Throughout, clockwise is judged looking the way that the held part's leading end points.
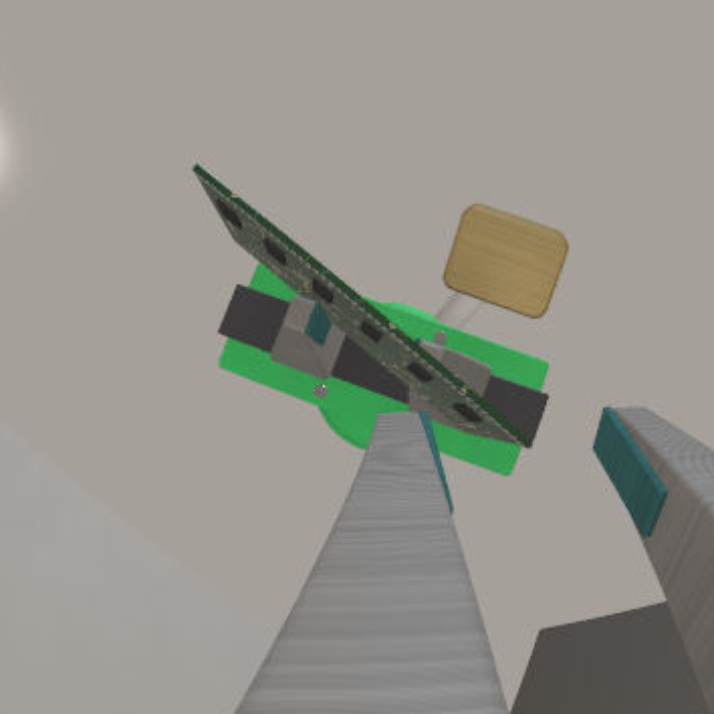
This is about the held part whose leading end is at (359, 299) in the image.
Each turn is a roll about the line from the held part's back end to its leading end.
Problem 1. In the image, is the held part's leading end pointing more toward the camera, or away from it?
Toward

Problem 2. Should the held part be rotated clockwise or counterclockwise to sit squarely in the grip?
Clockwise

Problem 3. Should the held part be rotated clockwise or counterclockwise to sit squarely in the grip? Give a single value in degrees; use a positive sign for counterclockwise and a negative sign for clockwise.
-19.3
